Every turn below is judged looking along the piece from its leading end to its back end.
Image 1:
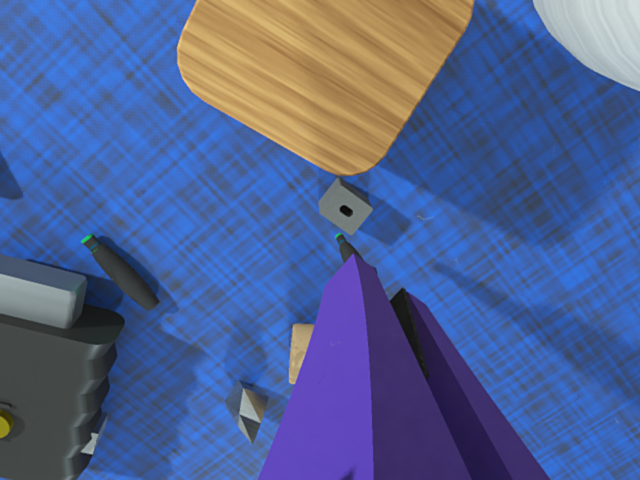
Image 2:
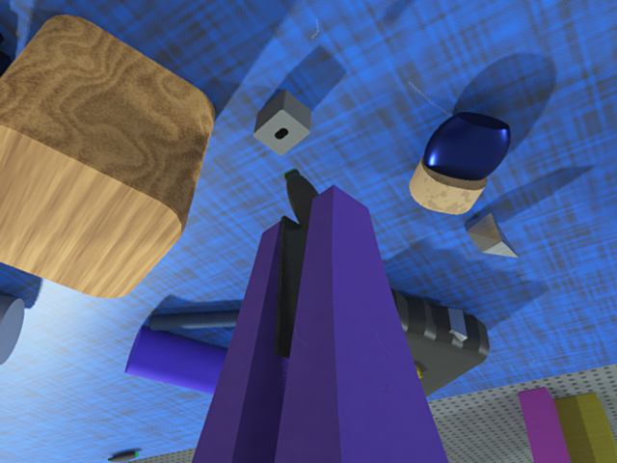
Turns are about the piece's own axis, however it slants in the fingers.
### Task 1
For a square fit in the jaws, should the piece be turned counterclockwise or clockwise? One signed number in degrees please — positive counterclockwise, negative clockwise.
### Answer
-28
